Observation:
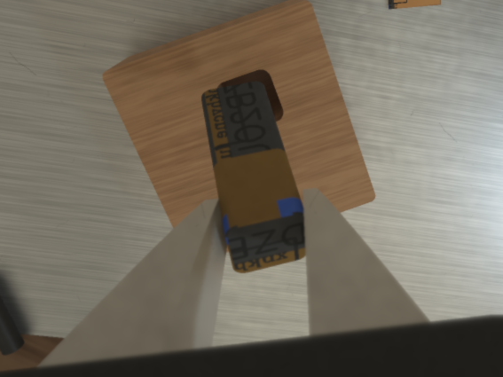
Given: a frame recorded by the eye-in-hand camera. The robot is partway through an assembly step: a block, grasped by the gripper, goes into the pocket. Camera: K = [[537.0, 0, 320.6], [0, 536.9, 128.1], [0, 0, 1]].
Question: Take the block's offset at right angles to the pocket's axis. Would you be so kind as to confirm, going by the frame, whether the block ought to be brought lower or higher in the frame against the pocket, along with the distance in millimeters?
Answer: Lower, 5 mm
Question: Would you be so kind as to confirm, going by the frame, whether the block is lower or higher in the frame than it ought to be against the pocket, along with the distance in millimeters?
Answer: Higher, 5 mm
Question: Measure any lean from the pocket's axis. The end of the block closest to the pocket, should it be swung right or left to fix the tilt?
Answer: It should be swung right.
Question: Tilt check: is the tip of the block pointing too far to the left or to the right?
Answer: left
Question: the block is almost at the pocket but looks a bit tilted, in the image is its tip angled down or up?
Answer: its tip is angled up.
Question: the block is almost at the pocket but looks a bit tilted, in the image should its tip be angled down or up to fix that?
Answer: its tip should be angled down.
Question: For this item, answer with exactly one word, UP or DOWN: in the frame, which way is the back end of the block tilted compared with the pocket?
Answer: DOWN
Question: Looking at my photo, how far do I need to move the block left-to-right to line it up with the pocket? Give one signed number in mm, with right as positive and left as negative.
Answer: +4 mm
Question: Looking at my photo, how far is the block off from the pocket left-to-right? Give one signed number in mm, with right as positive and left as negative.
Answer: -4 mm
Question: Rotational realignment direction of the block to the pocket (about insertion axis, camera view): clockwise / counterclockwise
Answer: counterclockwise
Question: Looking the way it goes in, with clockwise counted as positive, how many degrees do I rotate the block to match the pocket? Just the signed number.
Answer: -12.5
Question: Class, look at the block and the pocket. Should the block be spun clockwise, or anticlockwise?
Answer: anticlockwise
